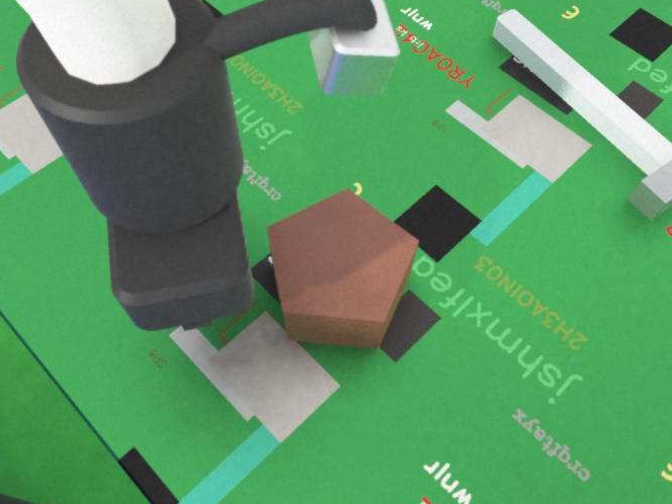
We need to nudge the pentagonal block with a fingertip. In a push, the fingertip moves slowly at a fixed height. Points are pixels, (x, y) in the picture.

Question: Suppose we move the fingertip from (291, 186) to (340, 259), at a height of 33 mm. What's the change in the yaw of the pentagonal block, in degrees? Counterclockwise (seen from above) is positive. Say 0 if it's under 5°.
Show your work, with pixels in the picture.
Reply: In the picture, it goes mostly down.
The center of mass is at (339, 272). Projected to the push's height, it's at (339, 262).
The push's line passes through the center of mass.
Pushing down, through the center of mass, slides it with almost no turn.
Answer: 0
